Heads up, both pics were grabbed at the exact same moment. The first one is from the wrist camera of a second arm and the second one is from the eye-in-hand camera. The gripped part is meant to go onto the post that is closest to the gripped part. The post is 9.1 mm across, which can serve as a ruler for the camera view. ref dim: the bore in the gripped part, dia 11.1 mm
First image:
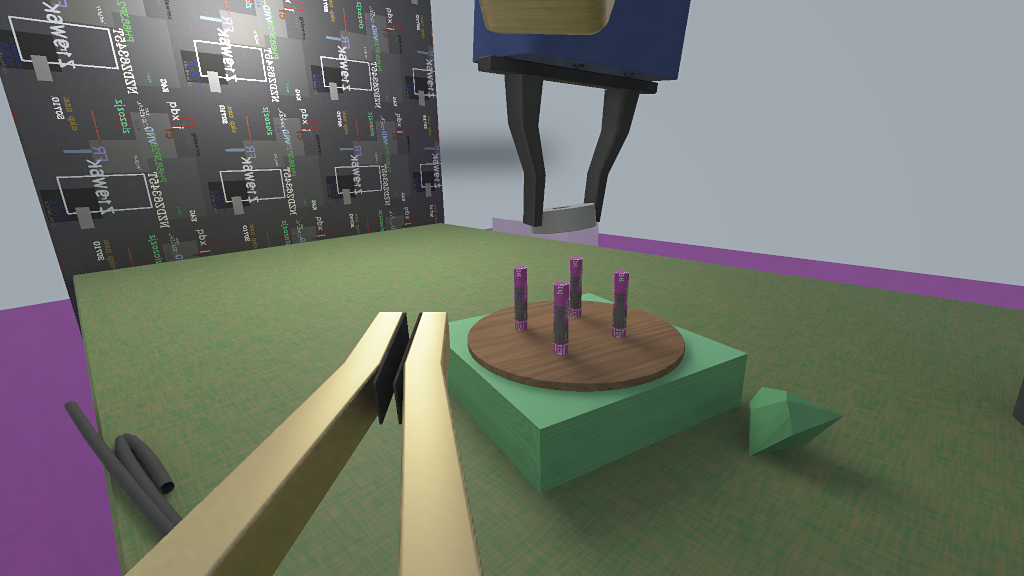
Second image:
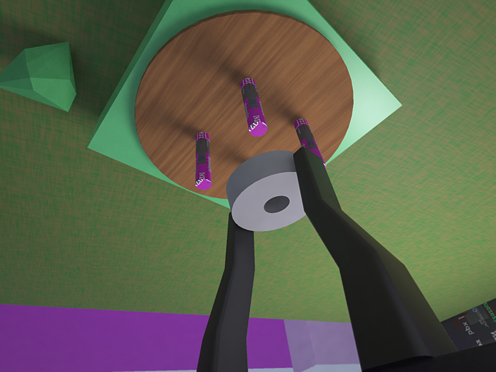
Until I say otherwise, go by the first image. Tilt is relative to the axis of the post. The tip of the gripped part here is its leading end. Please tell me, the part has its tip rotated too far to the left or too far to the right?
Too far to the right.

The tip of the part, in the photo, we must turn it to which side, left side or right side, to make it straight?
left

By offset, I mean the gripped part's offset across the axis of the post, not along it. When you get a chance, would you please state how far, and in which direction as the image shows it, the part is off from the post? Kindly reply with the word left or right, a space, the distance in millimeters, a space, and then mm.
right 1.1 mm

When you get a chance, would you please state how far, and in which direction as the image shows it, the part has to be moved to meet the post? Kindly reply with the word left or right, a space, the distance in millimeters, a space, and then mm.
left 1.1 mm

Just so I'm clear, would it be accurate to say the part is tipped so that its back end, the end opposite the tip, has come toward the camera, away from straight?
No

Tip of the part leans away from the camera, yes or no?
No

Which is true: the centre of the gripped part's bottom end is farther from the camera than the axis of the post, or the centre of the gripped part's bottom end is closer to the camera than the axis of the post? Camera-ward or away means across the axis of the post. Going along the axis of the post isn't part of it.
Farther

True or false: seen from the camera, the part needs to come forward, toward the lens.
True
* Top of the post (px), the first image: (561, 283)
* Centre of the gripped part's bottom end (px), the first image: (563, 229)
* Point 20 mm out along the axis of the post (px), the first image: (561, 249)
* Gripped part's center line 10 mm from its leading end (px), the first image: (561, 211)
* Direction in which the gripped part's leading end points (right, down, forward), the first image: [0.13, 0.97, 0.21]
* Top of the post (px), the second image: (258, 129)
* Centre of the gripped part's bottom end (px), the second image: (268, 182)
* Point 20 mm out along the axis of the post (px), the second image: (264, 156)
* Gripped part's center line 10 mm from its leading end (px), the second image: (275, 200)
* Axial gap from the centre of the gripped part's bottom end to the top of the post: 31.2 mm
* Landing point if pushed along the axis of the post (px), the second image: (258, 138)
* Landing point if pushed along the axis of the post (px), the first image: (563, 280)

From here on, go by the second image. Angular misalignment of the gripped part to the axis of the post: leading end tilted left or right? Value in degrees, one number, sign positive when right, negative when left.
-7
